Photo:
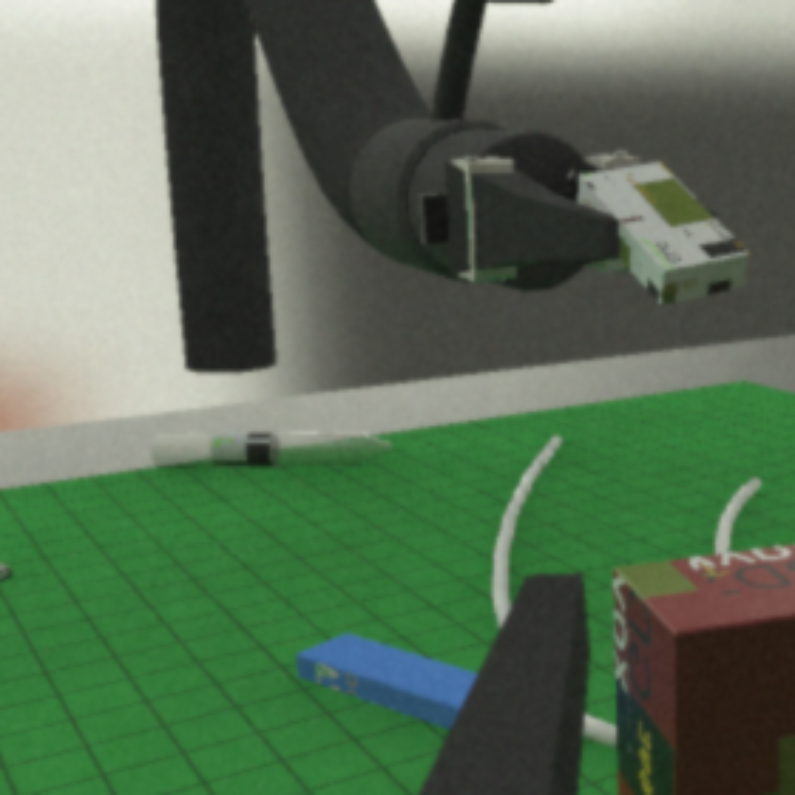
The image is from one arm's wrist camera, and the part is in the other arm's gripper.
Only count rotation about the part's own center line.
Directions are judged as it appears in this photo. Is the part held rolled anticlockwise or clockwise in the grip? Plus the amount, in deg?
7 degrees anticlockwise
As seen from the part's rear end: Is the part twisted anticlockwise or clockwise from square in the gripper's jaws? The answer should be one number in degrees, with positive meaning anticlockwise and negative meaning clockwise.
-7
